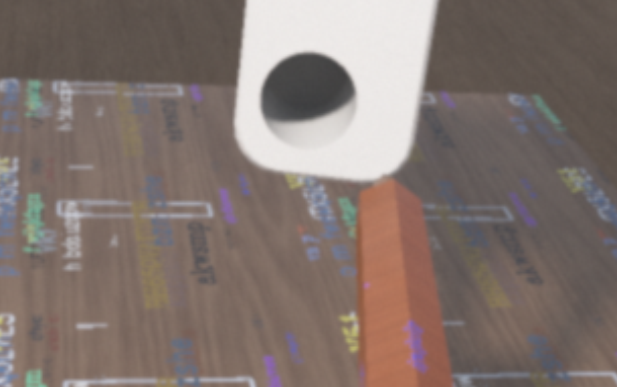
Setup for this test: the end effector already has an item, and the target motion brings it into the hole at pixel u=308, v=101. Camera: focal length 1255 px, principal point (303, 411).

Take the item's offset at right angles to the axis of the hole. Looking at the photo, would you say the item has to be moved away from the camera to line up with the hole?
No

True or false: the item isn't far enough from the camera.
False

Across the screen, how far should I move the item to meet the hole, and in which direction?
10.3 mm to the left

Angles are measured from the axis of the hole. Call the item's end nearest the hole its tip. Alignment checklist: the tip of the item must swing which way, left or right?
left

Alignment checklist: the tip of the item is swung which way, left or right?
right

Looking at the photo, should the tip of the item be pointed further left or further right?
It should be pointed further left.
